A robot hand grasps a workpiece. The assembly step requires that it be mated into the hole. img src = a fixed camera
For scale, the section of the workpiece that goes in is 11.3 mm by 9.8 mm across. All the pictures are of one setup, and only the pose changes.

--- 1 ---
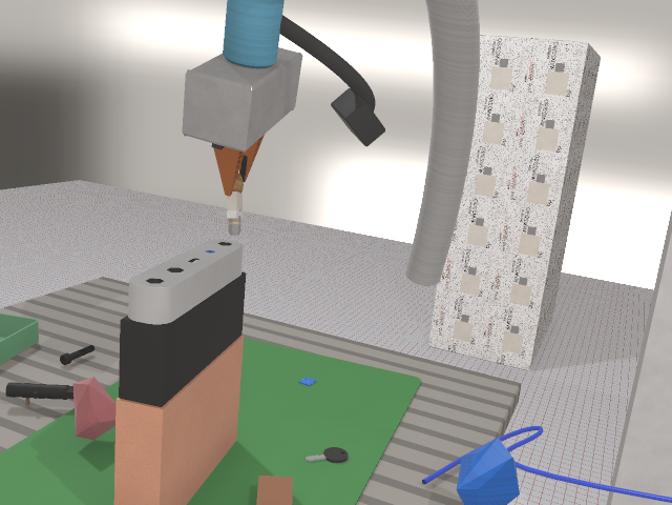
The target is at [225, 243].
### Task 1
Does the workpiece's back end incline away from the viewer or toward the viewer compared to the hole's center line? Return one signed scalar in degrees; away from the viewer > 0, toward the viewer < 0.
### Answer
19
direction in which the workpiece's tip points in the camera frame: [0.00, 1.00, -0.08]
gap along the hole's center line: 2.6 mm

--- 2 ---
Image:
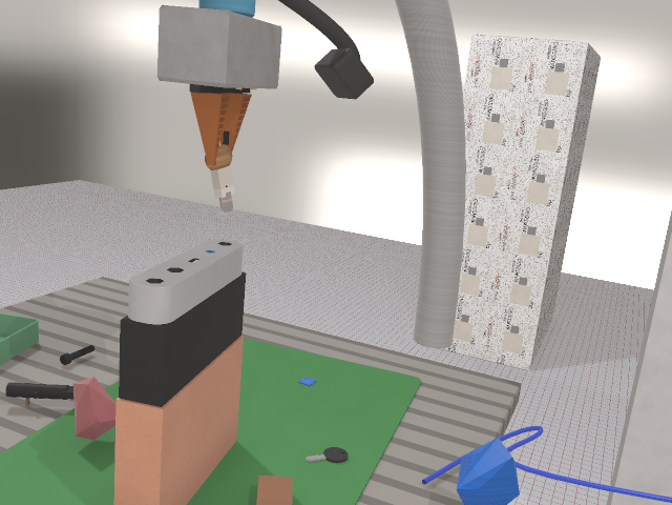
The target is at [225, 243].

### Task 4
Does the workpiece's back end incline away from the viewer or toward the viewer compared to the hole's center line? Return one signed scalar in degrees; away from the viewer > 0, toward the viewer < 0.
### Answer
-4
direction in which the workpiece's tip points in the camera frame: [0.11, 0.94, 0.33]
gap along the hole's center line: 28.7 mm

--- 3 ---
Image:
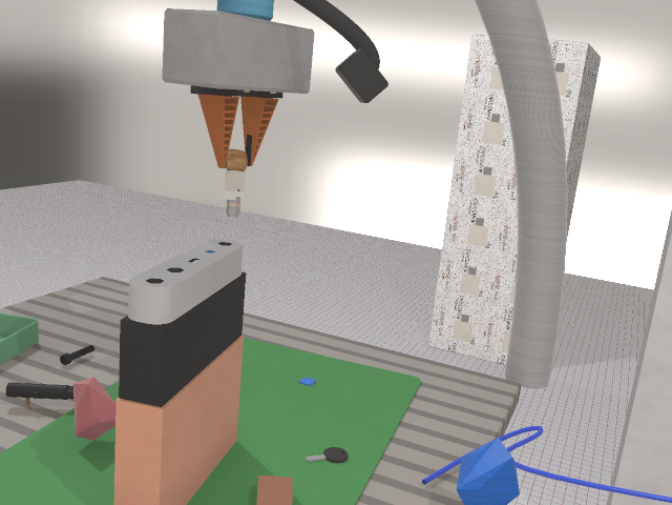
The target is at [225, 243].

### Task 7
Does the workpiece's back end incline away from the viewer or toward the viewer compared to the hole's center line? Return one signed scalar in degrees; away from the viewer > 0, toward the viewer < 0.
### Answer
12
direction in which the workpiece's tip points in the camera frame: [-0.07, 1.00, 0.04]
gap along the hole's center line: 27.5 mm

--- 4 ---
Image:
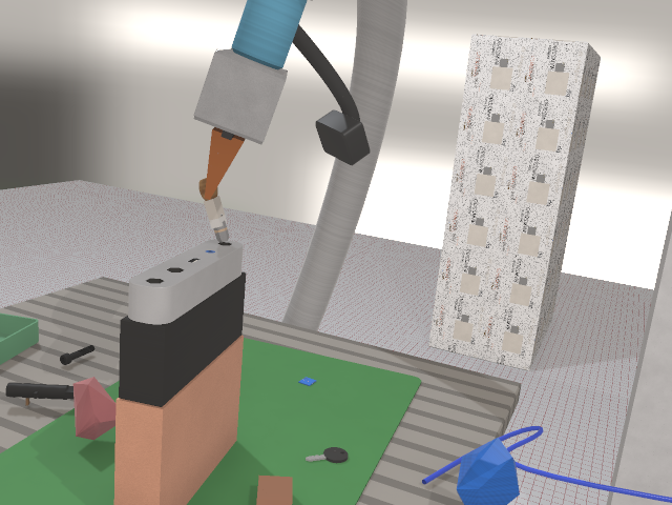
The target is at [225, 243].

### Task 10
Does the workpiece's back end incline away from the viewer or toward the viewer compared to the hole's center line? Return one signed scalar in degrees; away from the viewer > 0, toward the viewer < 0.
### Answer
4
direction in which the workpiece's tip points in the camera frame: [0.25, 0.95, 0.21]
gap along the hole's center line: 2.8 mm
